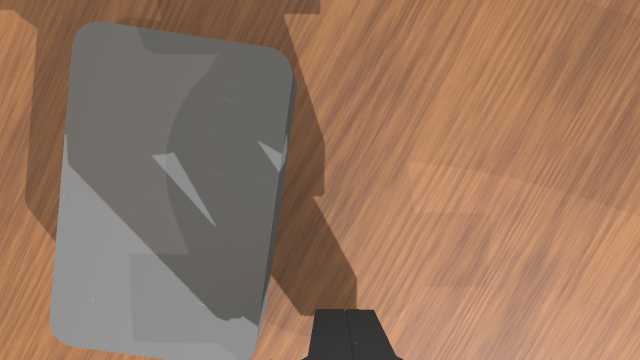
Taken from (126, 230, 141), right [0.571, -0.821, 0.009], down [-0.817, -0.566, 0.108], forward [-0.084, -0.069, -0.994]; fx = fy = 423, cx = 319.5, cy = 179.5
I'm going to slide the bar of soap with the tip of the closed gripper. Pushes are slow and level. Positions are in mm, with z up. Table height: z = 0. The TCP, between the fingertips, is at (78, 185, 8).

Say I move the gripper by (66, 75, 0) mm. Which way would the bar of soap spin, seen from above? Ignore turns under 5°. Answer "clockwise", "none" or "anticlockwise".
anticlockwise

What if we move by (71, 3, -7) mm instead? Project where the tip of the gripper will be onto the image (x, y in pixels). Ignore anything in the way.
(458, 148)

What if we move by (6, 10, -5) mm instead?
(329, 294)
